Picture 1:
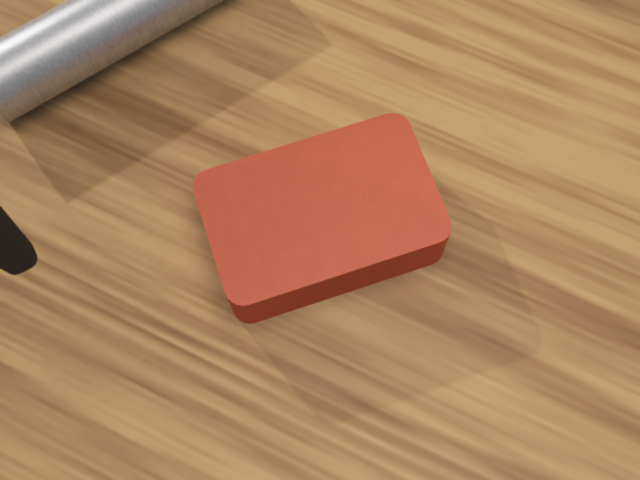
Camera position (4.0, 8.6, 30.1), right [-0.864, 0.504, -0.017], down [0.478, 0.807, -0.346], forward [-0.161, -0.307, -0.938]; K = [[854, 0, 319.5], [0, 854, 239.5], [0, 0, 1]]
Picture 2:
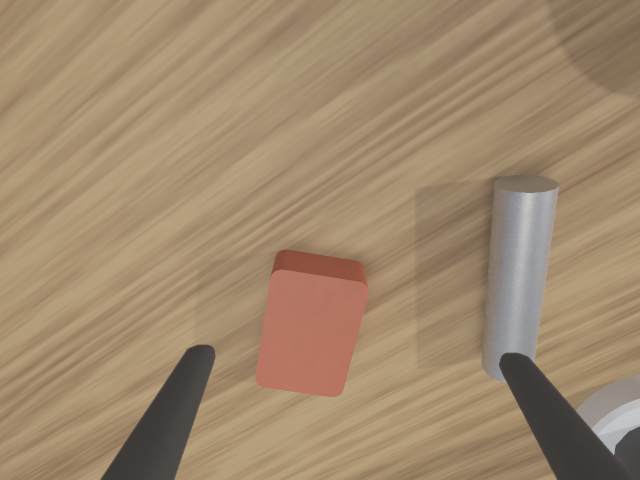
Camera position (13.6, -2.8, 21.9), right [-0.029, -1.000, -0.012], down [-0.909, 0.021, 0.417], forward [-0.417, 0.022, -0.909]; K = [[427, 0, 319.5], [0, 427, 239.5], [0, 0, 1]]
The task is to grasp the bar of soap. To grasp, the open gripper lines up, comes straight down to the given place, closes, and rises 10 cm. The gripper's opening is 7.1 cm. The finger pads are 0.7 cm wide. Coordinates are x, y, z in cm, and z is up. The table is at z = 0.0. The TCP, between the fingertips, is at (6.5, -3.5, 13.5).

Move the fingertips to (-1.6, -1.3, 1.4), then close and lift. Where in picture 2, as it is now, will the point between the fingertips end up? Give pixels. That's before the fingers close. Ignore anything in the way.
(306, 330)

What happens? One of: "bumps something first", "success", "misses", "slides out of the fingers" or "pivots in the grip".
success

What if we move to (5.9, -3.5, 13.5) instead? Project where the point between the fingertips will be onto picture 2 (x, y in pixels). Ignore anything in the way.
(357, 376)
